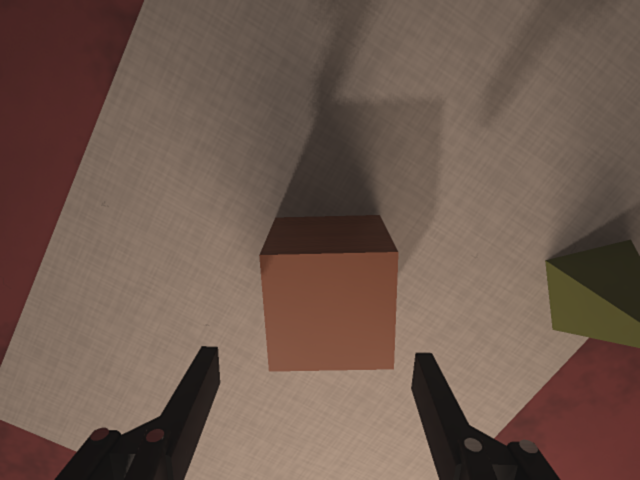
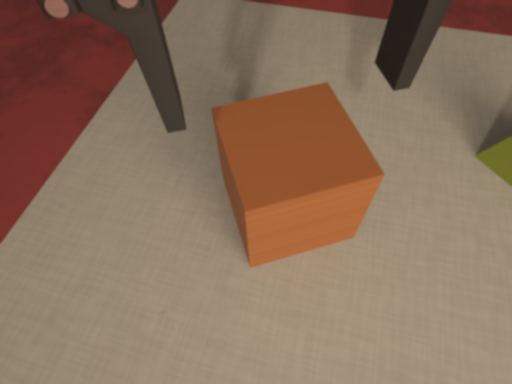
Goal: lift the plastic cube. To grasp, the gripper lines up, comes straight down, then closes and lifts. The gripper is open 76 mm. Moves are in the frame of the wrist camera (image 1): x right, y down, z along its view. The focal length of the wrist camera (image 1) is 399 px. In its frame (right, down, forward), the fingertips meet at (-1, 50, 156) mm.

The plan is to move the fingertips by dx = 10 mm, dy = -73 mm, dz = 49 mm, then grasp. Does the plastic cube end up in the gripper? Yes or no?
No
